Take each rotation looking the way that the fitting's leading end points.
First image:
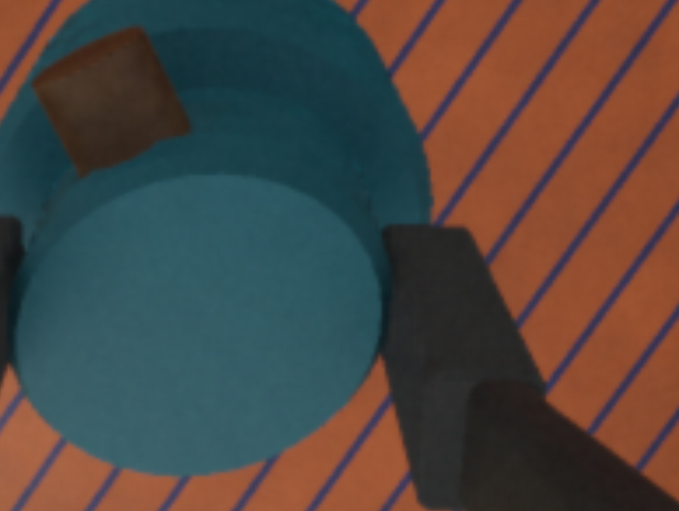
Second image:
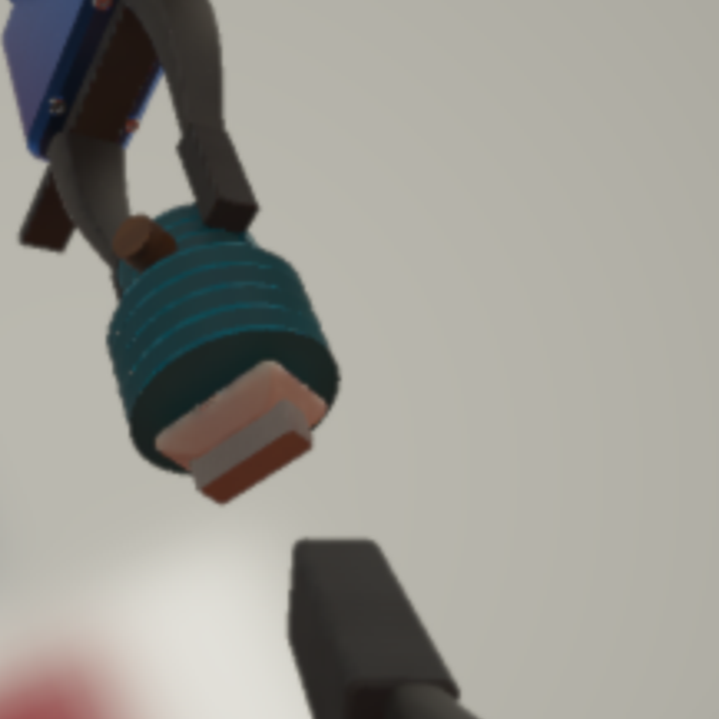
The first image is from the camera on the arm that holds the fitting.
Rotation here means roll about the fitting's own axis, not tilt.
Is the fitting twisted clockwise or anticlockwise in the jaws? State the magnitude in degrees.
anticlockwise, 27°
